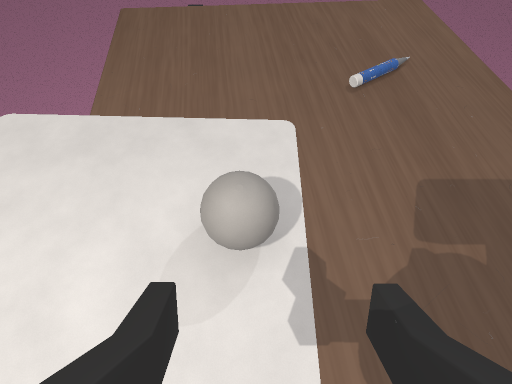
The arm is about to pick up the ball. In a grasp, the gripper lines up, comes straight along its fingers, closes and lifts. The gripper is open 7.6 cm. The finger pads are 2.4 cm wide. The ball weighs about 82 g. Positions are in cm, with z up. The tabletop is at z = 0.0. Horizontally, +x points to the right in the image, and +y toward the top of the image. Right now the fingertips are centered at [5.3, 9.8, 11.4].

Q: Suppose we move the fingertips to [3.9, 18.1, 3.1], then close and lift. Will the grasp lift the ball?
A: Yes.

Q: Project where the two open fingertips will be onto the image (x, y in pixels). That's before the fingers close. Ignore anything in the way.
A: [196, 221] and [291, 222]

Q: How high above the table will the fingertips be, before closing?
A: 3.1 cm

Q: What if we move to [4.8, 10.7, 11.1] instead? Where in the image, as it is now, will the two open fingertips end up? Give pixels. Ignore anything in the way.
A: [169, 288] and [350, 289]

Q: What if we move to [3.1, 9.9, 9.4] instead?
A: [137, 315] and [305, 315]

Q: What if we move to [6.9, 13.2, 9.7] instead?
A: [225, 246] and [373, 247]

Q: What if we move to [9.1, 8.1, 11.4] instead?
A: [275, 360] and [482, 360]
